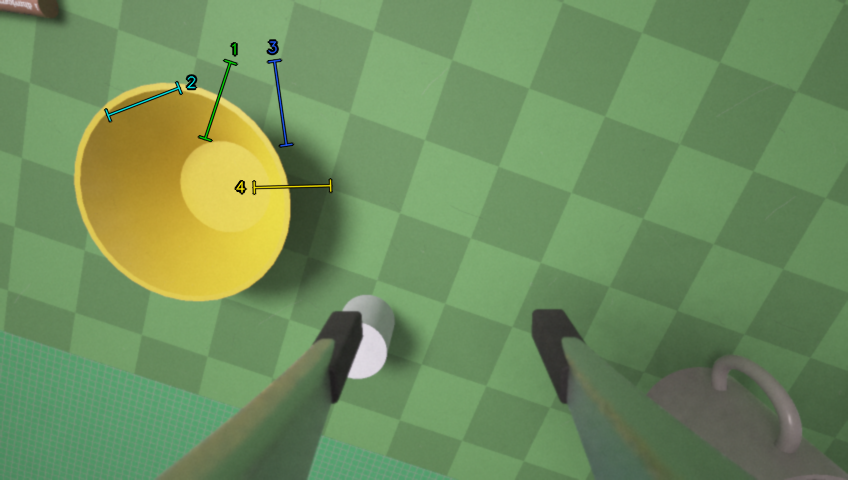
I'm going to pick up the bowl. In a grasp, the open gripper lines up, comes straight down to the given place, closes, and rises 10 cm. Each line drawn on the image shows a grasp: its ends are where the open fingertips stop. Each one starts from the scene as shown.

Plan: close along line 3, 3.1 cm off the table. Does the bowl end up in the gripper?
No.

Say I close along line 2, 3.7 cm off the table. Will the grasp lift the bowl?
No

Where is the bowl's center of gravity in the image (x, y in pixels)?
[209, 191]
